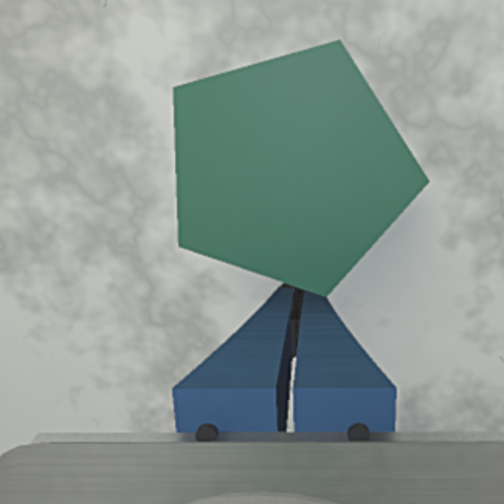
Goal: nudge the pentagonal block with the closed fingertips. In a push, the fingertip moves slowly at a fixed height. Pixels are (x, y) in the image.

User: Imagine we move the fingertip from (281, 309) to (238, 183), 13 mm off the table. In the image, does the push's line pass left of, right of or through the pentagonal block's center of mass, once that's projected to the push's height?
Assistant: Left of it

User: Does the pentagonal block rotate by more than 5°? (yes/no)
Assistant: yes
